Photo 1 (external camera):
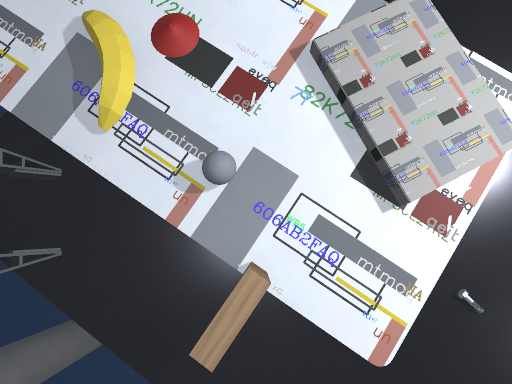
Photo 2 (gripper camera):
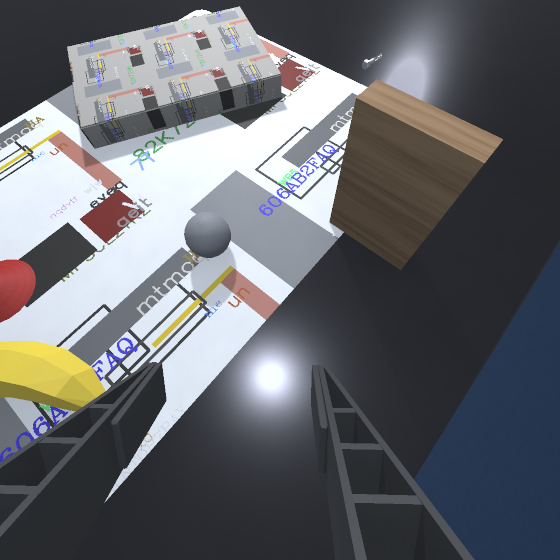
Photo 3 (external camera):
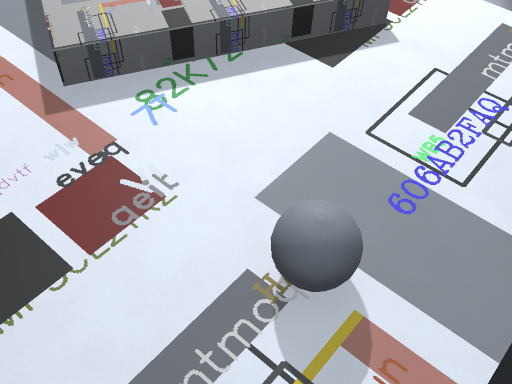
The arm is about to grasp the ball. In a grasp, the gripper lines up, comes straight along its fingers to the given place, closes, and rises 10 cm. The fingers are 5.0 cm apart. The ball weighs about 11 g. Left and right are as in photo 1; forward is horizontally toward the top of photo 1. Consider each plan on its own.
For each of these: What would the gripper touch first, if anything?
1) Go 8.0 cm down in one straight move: Nothing
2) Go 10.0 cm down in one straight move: The table
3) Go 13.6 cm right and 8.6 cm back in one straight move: The tall block
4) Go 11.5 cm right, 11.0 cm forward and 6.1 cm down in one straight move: Nothing
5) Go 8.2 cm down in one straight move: Nothing
